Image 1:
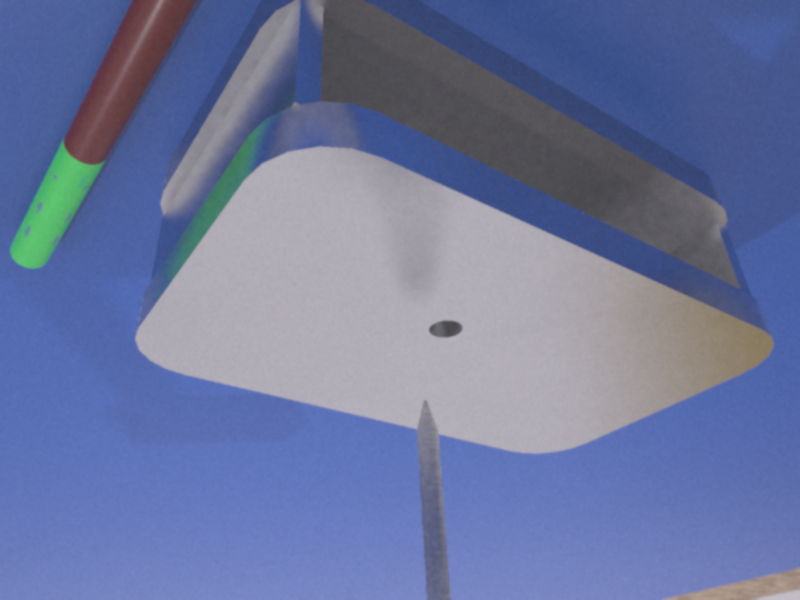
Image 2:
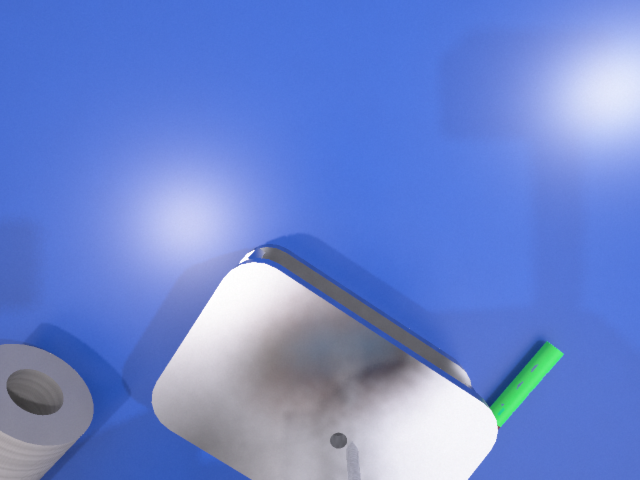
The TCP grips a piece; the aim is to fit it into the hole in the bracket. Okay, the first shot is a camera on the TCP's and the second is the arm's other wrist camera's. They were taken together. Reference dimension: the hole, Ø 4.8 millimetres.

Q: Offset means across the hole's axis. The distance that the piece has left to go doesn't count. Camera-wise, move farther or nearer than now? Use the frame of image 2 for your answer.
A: Farther

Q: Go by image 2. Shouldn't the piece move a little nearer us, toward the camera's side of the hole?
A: No

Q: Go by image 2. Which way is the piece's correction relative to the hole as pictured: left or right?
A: Left

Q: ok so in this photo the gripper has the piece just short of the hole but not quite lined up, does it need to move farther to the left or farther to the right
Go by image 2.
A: farther to the left

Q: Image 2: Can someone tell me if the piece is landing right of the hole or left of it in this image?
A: It's landing right of it.

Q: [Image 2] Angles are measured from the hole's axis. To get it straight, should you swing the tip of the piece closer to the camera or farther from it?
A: closer
